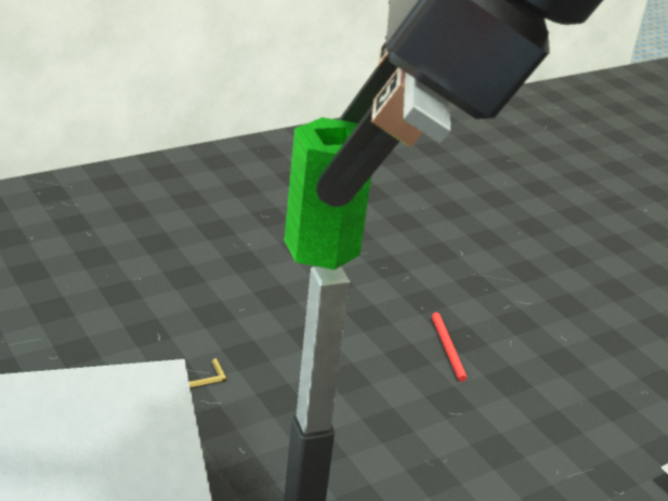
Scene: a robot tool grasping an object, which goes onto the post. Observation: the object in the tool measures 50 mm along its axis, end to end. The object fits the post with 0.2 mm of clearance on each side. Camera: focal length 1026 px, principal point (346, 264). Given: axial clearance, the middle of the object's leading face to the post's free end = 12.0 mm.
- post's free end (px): (330, 272)
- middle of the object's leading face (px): (322, 248)
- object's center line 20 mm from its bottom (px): (327, 205)
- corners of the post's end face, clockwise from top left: (313, 266), (338, 263), (347, 278), (321, 281)
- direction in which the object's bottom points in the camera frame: [-0.11, 0.82, 0.56]
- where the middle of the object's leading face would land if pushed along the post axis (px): (319, 273)
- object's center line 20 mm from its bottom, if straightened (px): (326, 205)
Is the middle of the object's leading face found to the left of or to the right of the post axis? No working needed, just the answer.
left
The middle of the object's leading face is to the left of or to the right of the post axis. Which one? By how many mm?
4.3 mm left
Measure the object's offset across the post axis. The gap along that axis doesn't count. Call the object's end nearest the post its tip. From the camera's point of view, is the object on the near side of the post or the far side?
The near side.
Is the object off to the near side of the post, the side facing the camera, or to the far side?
near
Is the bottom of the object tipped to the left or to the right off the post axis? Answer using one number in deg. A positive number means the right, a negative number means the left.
-1
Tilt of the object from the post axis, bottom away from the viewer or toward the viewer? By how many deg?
0°
